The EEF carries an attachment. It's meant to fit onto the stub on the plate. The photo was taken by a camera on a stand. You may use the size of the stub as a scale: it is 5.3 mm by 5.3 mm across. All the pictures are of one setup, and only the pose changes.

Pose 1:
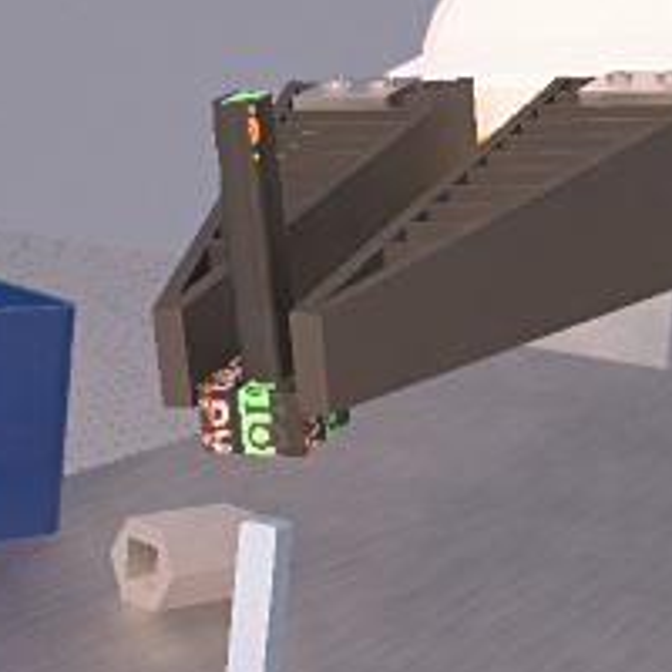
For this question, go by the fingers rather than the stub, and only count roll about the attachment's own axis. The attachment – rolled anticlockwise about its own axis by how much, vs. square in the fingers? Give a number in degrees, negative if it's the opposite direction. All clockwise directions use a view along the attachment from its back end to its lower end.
0

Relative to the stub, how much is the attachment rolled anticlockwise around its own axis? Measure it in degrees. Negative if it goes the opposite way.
1
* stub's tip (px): [267, 520]
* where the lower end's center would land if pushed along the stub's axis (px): [268, 534]

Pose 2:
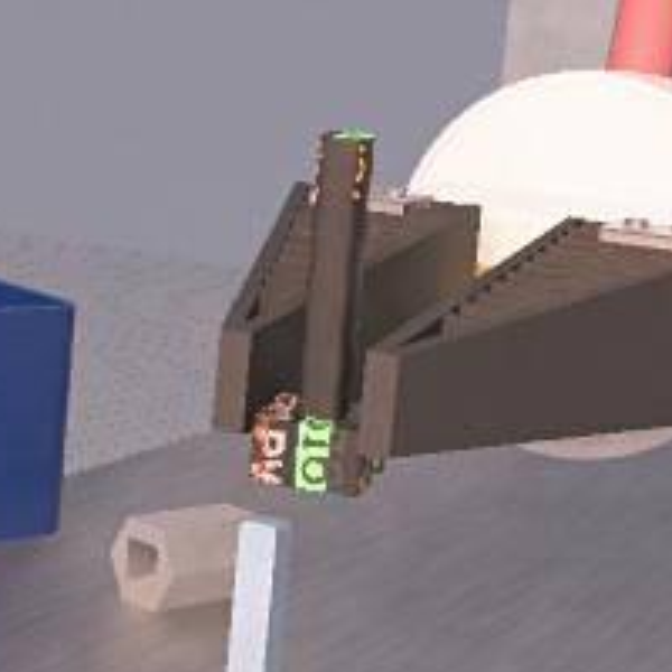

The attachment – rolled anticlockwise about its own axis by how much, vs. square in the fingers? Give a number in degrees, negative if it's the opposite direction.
5

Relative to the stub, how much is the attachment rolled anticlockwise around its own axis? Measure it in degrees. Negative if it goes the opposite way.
10
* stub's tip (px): [267, 520]
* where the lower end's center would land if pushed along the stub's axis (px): [311, 536]

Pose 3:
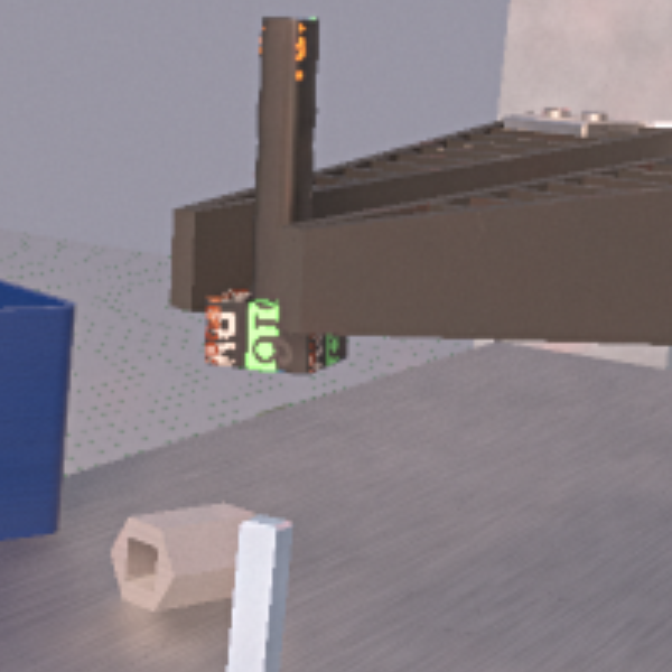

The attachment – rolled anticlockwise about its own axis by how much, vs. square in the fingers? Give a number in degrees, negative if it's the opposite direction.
23

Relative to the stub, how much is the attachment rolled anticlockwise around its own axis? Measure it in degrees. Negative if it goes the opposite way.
3
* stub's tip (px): [267, 520]
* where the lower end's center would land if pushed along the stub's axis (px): [262, 523]

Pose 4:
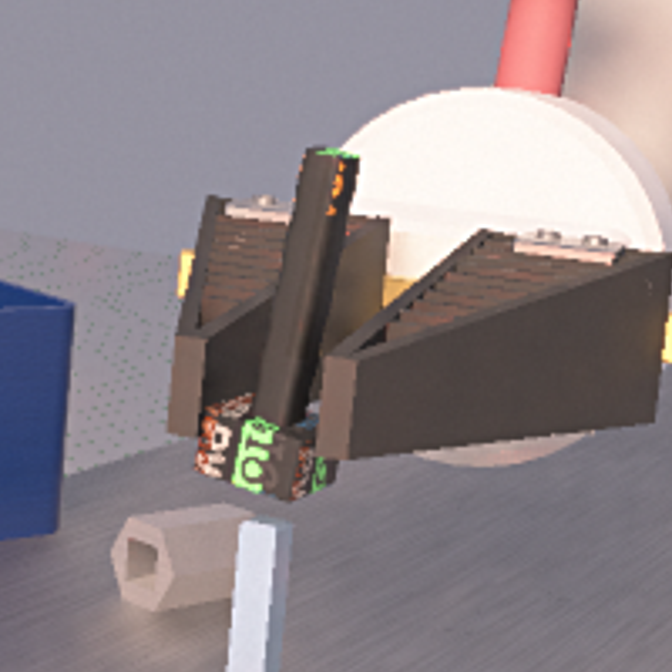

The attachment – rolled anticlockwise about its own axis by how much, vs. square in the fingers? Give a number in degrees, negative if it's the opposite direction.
-11

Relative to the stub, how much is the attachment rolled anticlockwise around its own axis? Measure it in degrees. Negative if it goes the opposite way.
0
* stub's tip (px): [267, 520]
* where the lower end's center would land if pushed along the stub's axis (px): [260, 518]

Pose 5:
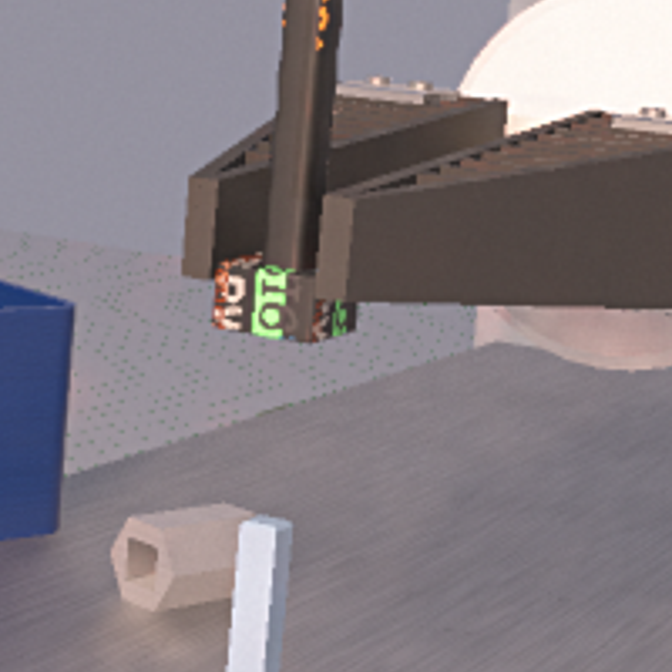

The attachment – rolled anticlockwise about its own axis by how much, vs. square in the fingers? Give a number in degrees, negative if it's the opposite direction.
0

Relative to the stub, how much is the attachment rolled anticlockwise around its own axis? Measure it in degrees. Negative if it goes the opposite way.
0
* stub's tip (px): [267, 520]
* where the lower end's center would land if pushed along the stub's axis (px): [267, 520]

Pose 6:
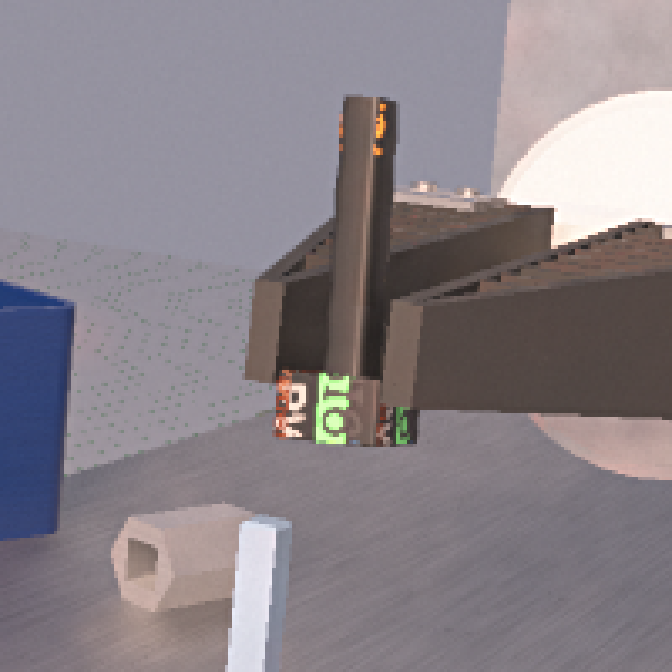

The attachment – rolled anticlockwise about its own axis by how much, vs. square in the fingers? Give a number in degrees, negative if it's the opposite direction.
0

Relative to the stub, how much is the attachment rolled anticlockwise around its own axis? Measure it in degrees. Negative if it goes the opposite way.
0
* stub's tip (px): [267, 520]
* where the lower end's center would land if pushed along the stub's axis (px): [336, 536]

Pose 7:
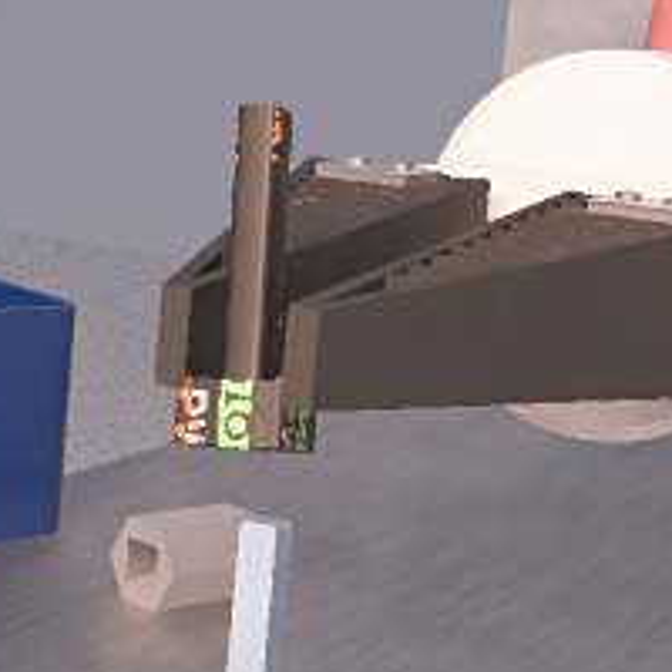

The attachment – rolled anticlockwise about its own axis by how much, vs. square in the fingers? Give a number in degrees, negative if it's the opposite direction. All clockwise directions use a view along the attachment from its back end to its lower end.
6

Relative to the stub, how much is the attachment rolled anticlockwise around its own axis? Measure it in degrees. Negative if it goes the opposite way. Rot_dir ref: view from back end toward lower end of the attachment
6
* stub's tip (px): [267, 520]
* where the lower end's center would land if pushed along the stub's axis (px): [237, 531]

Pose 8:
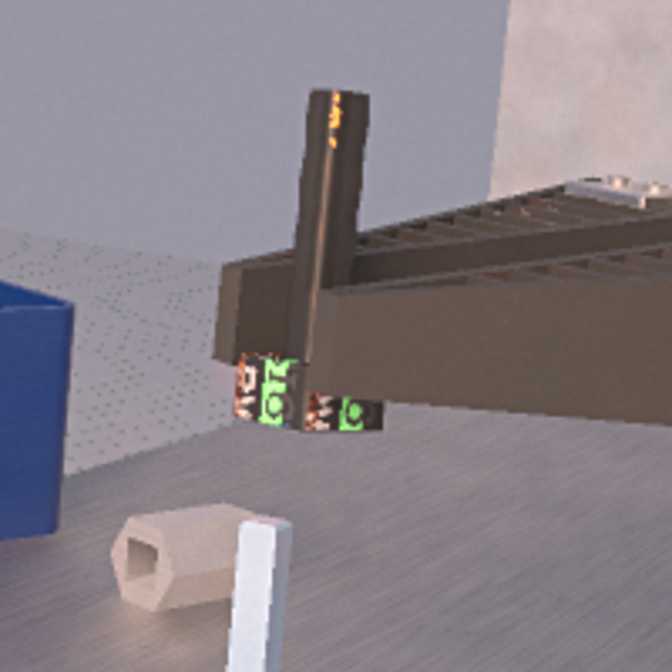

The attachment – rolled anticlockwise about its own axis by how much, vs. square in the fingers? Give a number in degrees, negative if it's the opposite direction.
0

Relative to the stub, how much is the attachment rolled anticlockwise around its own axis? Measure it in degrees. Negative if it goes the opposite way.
-23
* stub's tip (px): [267, 520]
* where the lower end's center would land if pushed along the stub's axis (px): [298, 518]
